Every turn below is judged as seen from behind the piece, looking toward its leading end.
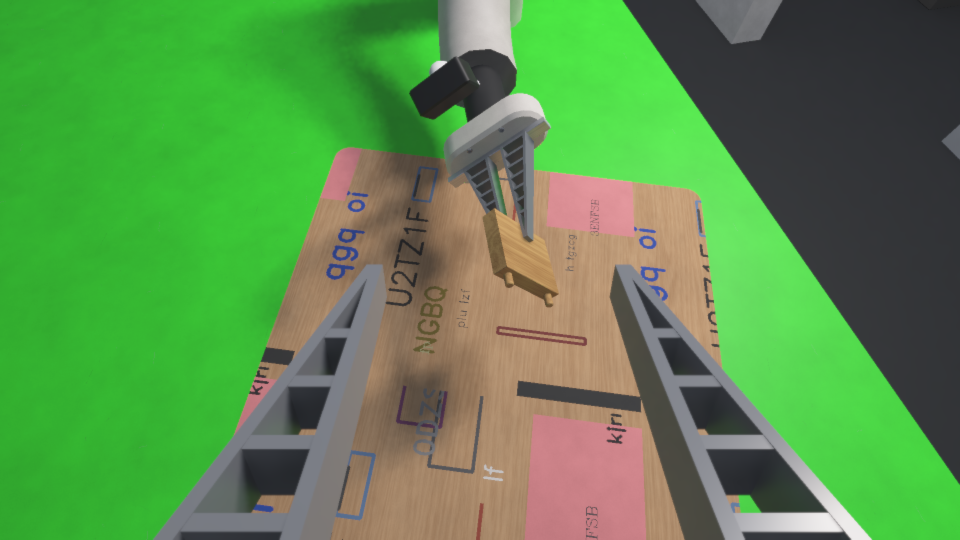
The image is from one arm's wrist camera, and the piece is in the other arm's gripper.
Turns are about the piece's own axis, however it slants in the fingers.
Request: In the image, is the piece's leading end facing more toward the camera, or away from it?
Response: Toward

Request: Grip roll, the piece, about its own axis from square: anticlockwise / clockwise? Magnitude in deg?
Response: 7.2° clockwise
